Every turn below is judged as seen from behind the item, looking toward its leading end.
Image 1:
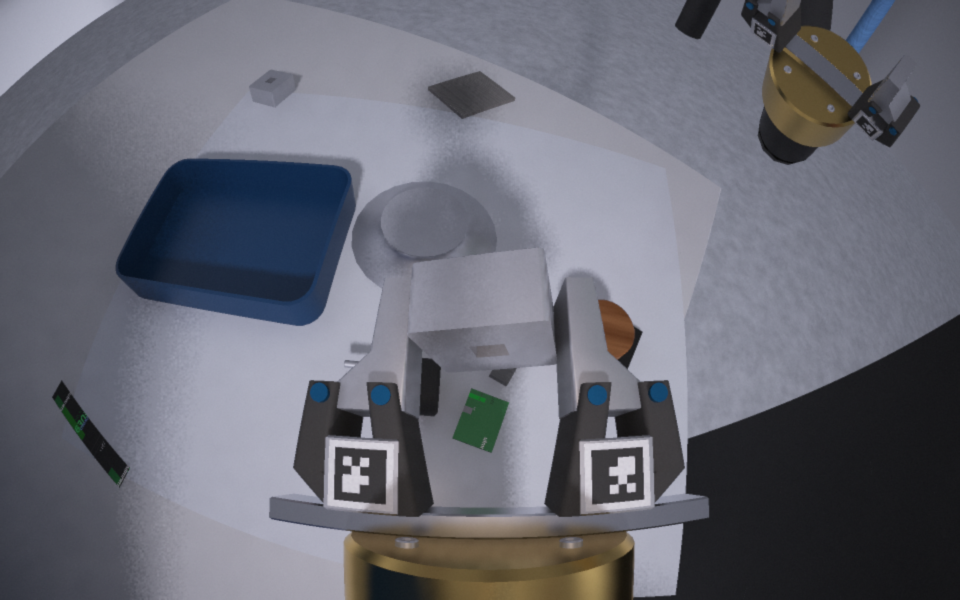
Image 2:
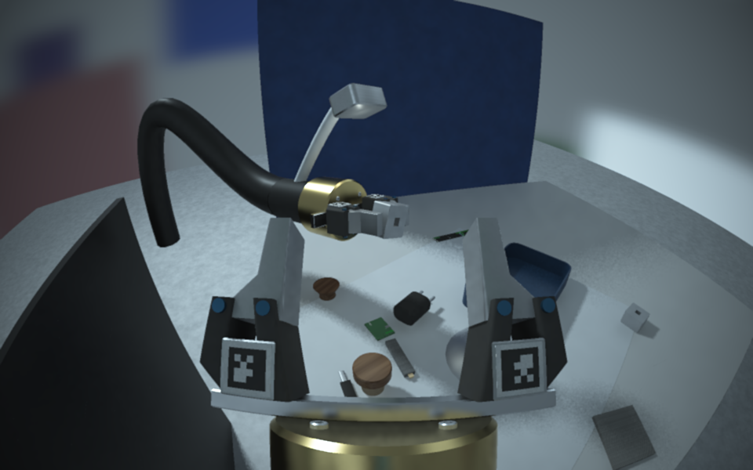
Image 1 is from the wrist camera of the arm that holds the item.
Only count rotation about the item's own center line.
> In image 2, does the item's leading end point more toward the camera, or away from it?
toward
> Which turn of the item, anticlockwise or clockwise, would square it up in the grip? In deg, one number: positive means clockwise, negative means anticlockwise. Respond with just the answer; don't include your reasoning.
11.7
